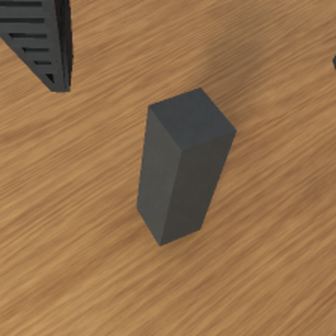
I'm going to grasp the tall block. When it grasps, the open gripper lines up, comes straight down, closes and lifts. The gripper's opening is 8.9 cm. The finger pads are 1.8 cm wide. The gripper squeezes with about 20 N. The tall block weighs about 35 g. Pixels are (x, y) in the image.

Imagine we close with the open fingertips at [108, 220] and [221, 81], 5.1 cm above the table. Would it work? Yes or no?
Yes
